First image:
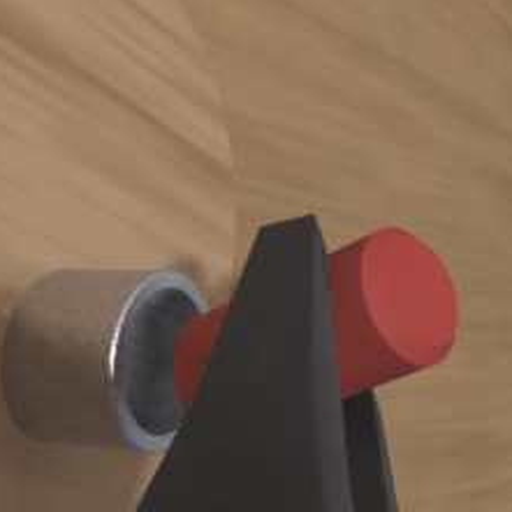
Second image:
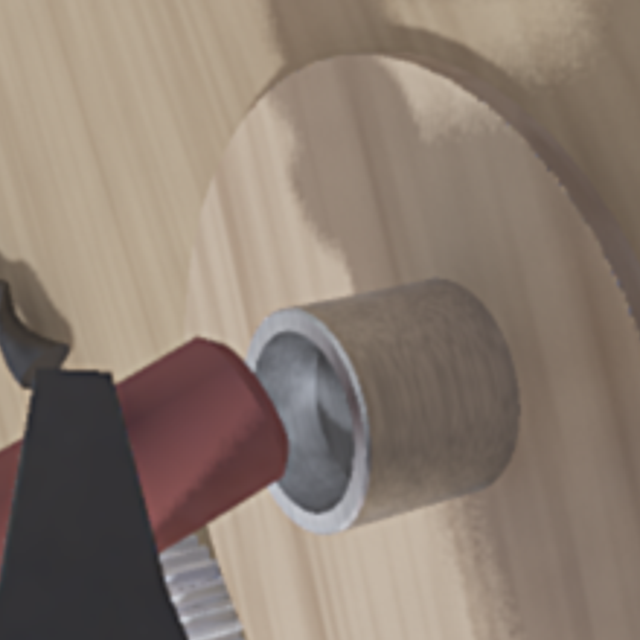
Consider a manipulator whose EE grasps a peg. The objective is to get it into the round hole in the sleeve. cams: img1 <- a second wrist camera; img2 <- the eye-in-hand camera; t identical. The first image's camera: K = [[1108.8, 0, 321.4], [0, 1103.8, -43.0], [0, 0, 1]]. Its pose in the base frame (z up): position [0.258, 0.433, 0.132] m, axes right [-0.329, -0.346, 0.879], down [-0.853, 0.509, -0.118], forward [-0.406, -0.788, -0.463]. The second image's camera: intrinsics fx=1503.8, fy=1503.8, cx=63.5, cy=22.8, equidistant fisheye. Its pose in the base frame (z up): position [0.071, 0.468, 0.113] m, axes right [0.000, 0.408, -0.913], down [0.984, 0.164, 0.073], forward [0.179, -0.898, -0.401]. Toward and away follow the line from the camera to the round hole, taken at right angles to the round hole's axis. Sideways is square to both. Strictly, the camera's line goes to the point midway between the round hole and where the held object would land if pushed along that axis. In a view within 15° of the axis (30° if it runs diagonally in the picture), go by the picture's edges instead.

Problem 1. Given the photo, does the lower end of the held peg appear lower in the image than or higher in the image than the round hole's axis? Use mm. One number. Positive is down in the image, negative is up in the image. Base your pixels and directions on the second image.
-3.9

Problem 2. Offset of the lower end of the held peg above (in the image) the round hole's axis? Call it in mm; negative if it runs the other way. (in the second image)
3.9

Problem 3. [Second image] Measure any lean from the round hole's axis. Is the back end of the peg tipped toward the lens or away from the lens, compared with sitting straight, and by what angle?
Away from the lens, 15°

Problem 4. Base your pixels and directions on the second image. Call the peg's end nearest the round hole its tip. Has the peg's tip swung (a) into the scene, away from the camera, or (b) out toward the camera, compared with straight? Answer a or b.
b

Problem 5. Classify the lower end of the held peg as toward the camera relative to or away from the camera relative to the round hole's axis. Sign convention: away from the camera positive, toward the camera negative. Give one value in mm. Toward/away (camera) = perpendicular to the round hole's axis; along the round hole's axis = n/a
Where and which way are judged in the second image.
-1.6

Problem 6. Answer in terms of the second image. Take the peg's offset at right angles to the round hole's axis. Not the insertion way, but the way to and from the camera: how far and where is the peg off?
1.6 mm too close to the camera
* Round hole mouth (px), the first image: [166, 360]
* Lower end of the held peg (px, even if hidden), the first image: [212, 378]
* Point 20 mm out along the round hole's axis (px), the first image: [279, 367]
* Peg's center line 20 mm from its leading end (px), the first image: [301, 340]
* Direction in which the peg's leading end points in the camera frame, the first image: [-0.69, 0.48, 0.54]
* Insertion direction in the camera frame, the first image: [-0.88, 0.12, 0.46]
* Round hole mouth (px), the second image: [300, 422]
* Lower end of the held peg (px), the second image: [252, 398]
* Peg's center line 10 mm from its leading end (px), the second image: [176, 445]
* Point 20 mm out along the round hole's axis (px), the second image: [143, 458]
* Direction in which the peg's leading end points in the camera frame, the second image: [0.86, -0.45, 0.24]
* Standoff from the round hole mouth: 6.2 mm
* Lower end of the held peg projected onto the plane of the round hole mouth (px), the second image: [300, 388]
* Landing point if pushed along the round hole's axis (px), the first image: [178, 376]
